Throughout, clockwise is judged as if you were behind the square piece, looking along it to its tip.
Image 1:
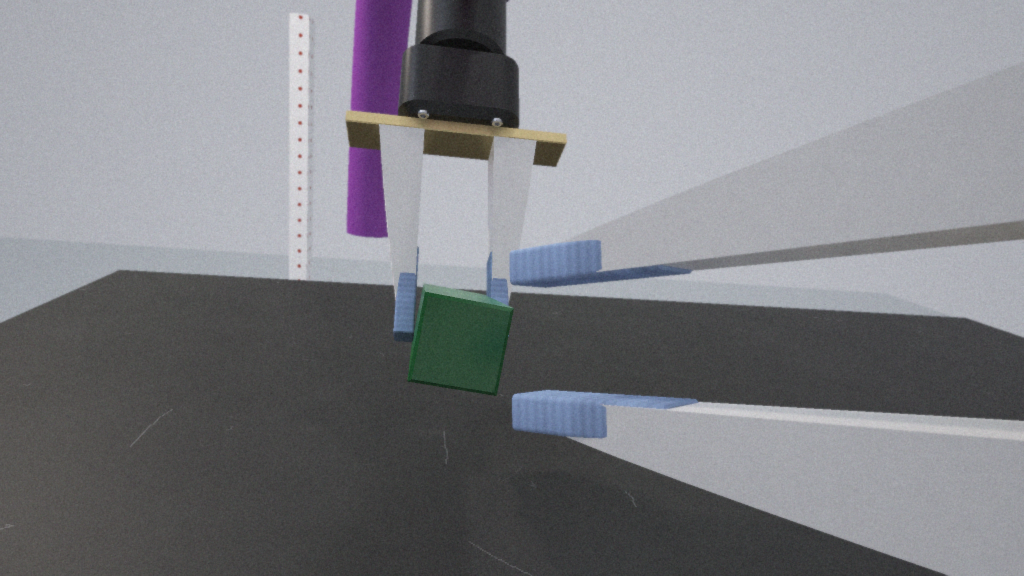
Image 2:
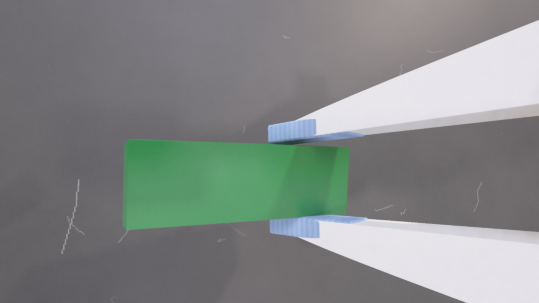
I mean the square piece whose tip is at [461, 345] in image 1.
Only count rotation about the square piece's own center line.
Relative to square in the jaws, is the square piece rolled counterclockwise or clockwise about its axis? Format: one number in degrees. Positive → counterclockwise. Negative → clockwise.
8
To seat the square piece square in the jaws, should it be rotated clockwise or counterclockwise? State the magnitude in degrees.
8° clockwise
